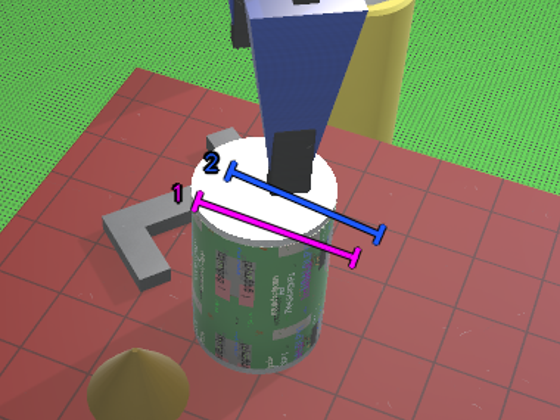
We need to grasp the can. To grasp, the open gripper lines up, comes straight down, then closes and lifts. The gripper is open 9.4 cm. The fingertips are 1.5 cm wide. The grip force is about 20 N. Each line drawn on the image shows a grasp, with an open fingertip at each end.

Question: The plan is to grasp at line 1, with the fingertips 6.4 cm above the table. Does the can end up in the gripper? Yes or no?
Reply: Yes
